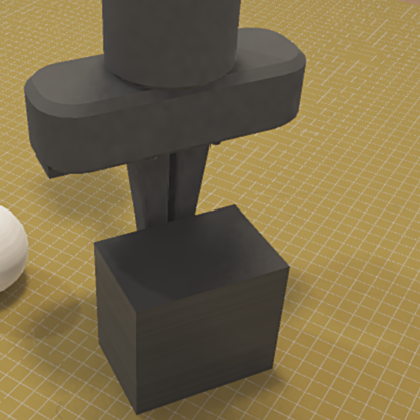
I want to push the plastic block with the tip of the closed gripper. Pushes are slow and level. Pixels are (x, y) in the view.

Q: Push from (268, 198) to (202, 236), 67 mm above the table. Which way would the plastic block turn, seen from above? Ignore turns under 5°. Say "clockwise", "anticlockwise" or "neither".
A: anticlockwise

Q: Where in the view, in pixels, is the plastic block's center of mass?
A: (186, 307)

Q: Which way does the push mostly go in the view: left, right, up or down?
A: left
